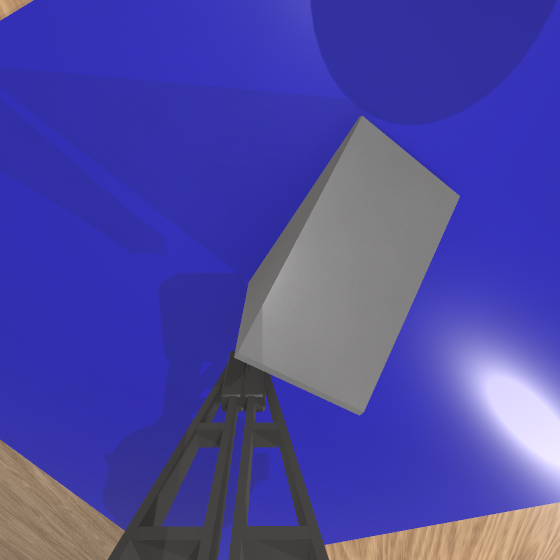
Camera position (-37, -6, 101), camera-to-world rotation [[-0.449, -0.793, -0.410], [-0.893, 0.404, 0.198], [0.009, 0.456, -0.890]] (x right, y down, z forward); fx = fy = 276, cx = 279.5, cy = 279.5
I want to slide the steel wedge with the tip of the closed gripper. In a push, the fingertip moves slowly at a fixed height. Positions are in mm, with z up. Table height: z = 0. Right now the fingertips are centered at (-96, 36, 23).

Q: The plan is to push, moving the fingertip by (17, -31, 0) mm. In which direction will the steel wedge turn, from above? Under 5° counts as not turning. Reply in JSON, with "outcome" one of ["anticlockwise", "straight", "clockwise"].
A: {"outcome": "clockwise"}

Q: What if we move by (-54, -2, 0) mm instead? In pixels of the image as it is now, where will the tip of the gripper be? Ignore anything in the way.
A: (312, 439)
